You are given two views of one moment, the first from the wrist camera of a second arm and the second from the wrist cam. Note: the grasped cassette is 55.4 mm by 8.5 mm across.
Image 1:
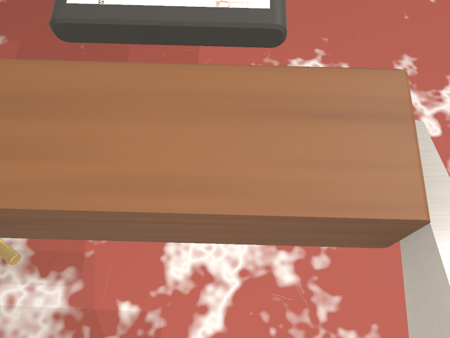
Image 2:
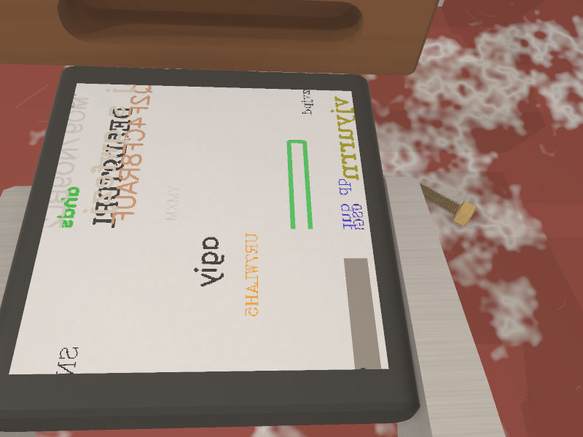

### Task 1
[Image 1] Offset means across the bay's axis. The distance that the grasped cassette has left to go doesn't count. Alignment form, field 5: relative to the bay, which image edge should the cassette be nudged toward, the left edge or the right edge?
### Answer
Right edge
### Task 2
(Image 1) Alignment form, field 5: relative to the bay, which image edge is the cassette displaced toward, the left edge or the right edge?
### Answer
Left edge
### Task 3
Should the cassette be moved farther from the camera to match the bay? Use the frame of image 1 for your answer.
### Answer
No
